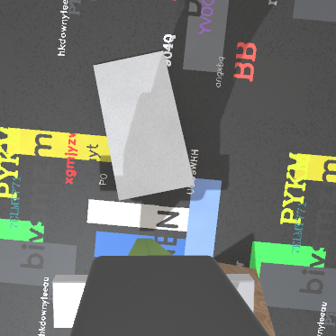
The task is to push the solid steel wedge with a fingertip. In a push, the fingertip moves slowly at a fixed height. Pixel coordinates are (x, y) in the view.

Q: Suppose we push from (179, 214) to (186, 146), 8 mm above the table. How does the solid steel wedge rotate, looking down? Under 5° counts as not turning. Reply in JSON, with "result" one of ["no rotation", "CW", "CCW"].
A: {"result": "CCW"}
